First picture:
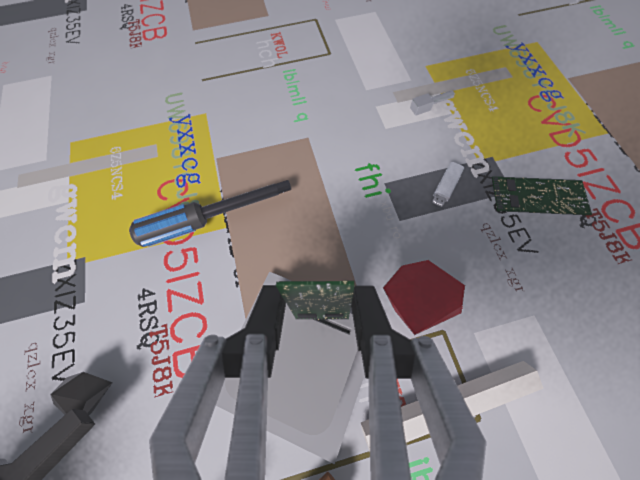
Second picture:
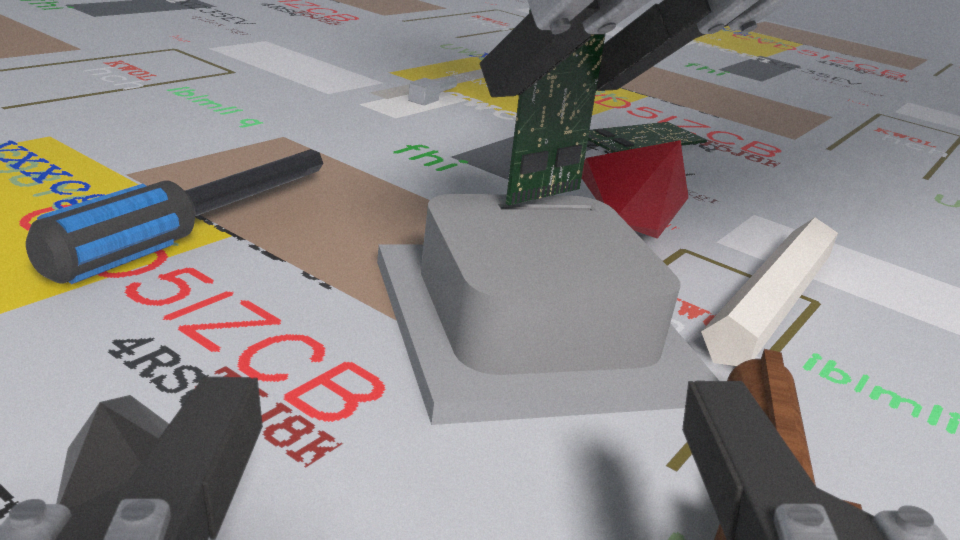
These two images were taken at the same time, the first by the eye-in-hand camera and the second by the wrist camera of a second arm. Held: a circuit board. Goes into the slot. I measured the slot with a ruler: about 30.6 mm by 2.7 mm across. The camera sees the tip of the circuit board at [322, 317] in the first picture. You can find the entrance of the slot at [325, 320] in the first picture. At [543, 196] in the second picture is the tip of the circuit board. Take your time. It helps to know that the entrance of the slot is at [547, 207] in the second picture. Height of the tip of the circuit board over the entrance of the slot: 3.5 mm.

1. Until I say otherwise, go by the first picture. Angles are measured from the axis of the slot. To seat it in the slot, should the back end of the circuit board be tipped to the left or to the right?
right
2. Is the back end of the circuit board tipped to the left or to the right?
left
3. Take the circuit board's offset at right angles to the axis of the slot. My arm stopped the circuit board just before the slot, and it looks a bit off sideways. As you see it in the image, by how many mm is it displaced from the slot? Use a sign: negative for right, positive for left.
+2 mm
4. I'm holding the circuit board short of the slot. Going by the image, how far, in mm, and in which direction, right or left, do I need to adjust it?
2 mm, right
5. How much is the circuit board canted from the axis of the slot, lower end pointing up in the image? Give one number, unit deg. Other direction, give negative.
-1
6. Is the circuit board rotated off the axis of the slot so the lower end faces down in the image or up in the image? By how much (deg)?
1° down
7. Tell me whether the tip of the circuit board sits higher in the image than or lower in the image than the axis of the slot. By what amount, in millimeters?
1 mm higher
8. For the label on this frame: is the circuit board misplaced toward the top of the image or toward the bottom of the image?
Top
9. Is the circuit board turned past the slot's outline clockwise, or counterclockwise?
counterclockwise
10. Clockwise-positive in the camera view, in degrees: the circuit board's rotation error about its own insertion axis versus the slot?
-22°
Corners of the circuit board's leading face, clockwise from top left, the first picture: [295, 316], [348, 316], [348, 319], [295, 319]
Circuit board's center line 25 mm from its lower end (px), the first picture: [320, 308]
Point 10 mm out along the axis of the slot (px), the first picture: [325, 317]
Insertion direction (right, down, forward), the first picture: [0.02, 0.39, 0.92]
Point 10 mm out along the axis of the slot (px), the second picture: [553, 177]
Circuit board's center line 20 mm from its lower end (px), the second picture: [552, 135]
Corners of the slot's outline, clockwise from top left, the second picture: [500, 205], [590, 206], [593, 209], [502, 208]
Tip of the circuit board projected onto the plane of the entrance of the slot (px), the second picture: [541, 206]
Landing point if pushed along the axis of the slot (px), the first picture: [322, 319]
